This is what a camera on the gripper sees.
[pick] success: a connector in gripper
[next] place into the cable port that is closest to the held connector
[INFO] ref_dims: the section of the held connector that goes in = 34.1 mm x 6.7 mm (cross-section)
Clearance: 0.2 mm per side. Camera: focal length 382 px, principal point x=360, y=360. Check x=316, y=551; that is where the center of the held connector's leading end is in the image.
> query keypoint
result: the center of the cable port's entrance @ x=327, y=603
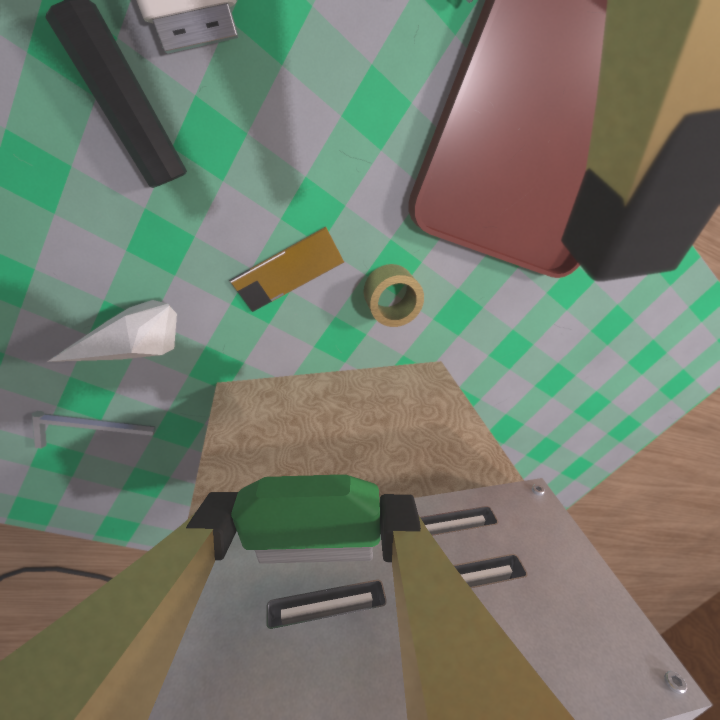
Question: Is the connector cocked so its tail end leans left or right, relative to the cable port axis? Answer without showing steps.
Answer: left
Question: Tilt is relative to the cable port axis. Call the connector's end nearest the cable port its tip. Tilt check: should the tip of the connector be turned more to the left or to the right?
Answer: left
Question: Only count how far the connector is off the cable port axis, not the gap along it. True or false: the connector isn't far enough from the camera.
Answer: False
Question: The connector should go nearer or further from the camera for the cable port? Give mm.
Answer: Nearer, 9 mm.
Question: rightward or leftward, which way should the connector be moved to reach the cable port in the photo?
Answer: rightward
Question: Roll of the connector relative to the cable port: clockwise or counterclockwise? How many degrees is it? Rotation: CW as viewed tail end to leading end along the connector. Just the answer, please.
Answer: 11 degrees clockwise
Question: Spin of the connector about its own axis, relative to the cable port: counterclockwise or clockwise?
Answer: clockwise
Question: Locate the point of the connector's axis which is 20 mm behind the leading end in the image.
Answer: x=308, y=510
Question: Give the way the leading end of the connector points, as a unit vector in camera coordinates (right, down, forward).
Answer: [0.05, 0.84, 0.54]
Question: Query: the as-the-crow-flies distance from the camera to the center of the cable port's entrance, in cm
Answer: 13.6 cm
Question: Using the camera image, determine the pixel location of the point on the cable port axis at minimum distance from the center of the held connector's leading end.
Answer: x=325, y=582
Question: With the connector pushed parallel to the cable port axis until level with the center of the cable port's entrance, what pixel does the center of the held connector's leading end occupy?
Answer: x=318, y=573
